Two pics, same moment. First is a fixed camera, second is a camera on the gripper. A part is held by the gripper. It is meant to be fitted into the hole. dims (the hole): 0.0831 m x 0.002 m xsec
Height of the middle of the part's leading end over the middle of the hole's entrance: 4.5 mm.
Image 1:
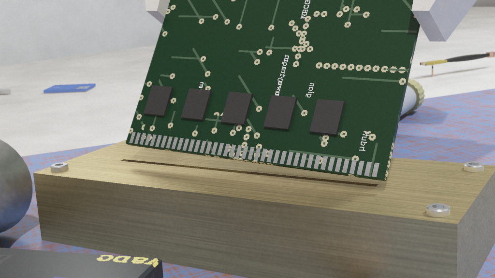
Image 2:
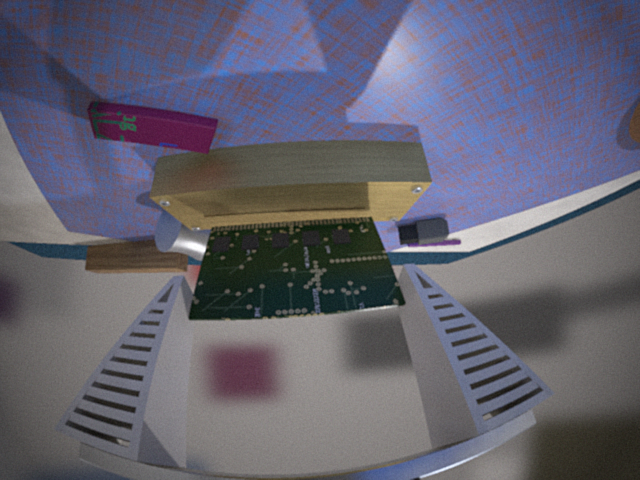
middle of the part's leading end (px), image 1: (242, 160)
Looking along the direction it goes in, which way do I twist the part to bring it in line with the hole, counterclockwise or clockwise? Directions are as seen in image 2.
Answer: Twist it 2° counterclockwise.
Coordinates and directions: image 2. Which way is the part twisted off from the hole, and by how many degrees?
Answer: Clockwise, 2°
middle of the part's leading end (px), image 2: (291, 222)
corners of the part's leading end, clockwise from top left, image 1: (130, 144), (376, 178), (378, 180), (133, 145)
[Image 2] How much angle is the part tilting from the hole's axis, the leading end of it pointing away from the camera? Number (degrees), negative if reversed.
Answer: 32
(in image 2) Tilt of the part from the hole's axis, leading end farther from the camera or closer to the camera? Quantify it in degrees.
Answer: farther, 32 degrees
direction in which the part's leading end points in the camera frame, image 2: [-0.11, -0.67, 0.74]
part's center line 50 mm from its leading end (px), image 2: (295, 306)
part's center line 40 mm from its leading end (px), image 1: (277, 30)
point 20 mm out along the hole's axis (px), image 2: (282, 250)
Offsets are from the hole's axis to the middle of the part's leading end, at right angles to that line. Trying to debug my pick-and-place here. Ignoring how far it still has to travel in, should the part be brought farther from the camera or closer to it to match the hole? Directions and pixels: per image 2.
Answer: Closer
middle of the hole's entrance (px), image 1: (236, 171)
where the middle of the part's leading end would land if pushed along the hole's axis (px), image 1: (243, 176)
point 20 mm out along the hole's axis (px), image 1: (232, 102)
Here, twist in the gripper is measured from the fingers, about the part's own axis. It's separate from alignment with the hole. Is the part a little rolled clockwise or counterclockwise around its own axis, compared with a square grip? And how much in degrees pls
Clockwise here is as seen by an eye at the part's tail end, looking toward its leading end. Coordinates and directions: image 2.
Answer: counterclockwise, 1 degree
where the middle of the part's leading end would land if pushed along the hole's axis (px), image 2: (291, 213)
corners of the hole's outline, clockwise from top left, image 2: (205, 215), (362, 207), (361, 208), (207, 216)
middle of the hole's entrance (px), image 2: (282, 211)
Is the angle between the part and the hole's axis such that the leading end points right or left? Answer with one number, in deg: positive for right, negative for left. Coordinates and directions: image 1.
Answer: -18
